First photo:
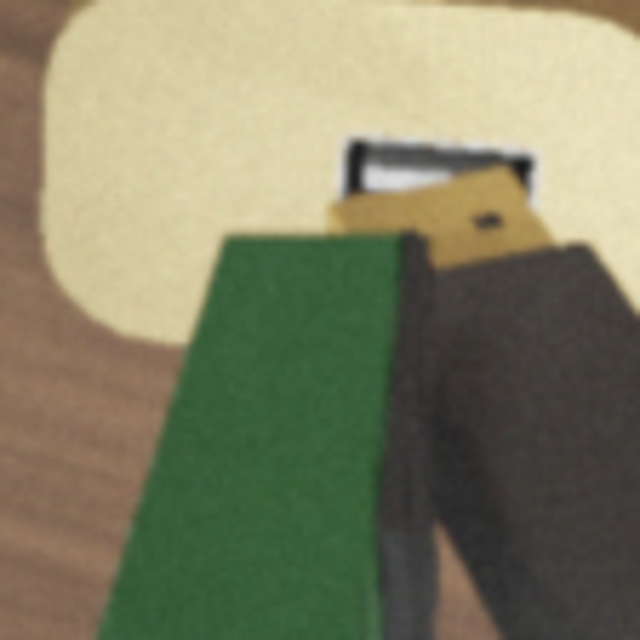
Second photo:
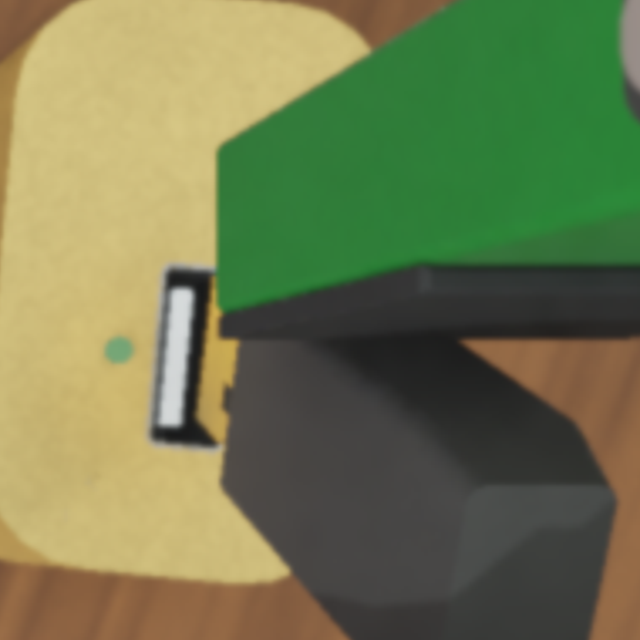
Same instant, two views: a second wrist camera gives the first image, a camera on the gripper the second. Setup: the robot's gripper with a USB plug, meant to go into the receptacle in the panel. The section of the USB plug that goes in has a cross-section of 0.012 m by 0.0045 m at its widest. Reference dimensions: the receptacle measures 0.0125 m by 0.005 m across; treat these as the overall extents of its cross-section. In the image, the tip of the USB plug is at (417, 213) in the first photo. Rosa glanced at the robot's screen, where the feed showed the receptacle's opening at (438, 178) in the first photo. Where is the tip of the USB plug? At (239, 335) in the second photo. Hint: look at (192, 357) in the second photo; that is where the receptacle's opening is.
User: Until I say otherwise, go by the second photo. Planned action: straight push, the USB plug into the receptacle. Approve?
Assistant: Not yet. Tilt the USB plug's tail end 20° toward the top of the picture and 7° away from the viewer, pivoting on its tip. Twist it 5° clockwise, as seen from its tail end. Shift the USB plug 0.8 mm toward the bottom of the picture and 1.2 mm toward the viewer. Then push it straight in.
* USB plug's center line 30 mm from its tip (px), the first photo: (594, 500)
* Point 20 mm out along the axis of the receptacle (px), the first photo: (424, 350)
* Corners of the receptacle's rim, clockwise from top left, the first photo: (345, 136), (537, 152), (530, 219), (340, 203)
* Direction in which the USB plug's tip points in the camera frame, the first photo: [-0.36, -0.39, 0.85]
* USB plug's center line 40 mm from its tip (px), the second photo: (486, 561)
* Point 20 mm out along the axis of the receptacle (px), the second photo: (306, 334)
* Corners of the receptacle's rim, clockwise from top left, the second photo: (165, 266), (236, 272), (219, 449), (149, 442)
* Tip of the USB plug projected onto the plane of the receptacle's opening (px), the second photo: (207, 342)
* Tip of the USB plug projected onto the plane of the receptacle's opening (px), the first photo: (422, 164)
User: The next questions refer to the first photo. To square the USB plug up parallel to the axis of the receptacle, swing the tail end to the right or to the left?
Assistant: Left
